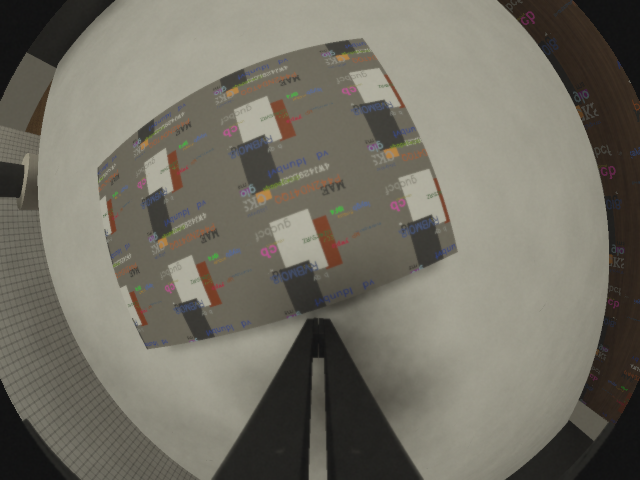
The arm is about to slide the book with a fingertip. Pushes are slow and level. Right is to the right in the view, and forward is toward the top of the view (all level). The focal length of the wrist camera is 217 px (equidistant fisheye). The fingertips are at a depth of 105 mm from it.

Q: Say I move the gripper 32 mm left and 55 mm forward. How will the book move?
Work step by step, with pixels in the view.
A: The push goes from (318, 329) to (251, 221).
In the view, it goes mostly up.
The center of mass is at (232, 193). Projected to the push's height, it's at (236, 195).
The push's line passes through the center of mass.
Pushing up, through the center of mass, slides it with almost no turn.
Answer: It slides along with almost no turn.
